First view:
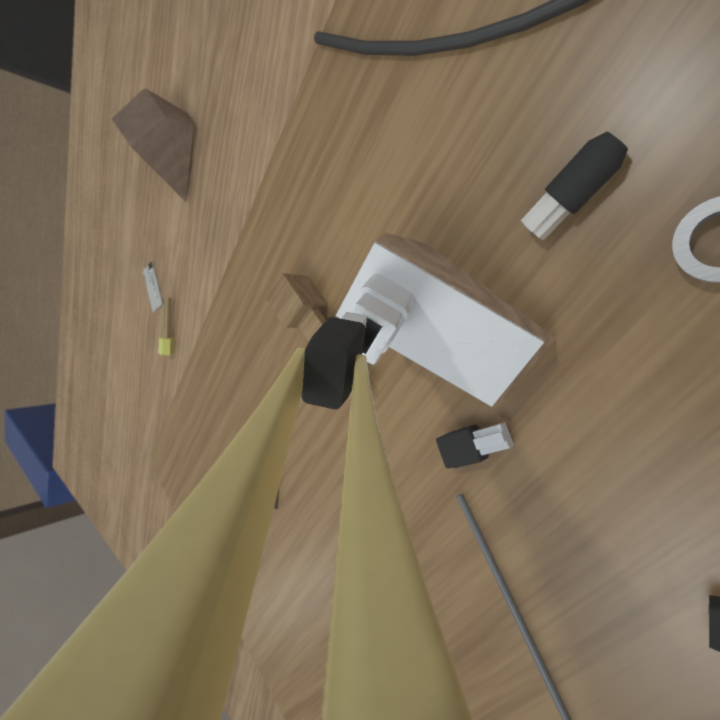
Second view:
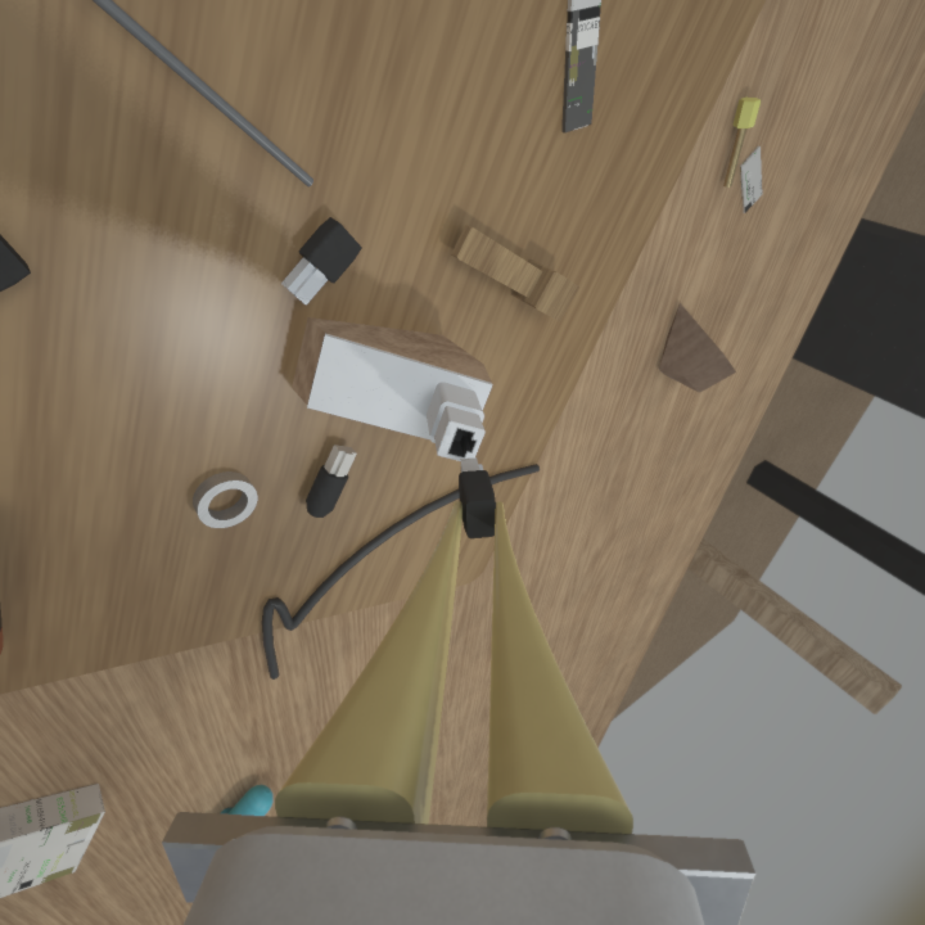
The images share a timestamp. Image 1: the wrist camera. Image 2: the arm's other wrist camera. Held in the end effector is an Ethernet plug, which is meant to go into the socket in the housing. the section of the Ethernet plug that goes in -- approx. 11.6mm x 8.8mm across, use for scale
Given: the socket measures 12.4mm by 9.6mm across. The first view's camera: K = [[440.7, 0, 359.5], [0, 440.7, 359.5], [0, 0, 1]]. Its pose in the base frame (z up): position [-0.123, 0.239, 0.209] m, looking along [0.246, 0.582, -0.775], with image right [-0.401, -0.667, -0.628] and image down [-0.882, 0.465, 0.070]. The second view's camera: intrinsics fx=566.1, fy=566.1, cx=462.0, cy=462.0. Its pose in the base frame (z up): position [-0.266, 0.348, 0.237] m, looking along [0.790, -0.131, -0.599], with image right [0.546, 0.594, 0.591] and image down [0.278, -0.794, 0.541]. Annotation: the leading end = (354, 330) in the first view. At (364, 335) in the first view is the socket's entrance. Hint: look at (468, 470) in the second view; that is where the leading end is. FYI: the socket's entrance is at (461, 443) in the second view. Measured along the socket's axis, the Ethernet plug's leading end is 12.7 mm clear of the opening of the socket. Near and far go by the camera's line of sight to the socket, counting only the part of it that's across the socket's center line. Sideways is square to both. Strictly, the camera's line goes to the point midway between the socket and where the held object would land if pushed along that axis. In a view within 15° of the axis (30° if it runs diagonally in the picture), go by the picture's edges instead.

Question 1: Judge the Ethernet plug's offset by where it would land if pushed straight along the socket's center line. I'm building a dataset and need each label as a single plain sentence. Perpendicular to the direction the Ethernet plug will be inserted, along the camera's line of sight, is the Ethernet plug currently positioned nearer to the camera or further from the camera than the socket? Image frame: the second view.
It is positioned further from the camera.
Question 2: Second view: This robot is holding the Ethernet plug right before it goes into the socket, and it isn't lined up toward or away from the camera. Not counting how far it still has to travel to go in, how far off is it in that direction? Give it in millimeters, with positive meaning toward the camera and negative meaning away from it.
-6.2 mm
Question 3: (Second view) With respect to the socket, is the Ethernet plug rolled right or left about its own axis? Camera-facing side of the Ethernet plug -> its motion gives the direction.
left
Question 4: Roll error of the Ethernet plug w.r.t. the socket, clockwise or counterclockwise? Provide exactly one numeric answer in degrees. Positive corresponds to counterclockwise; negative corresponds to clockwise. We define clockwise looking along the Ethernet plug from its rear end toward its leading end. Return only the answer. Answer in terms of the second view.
+21
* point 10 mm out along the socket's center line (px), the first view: (358, 345)
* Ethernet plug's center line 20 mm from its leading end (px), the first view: (339, 354)
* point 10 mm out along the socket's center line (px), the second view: (463, 454)
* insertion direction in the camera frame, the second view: [-0.12, -0.49, 0.86]
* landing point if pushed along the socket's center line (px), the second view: (464, 455)
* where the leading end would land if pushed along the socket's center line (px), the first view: (362, 318)
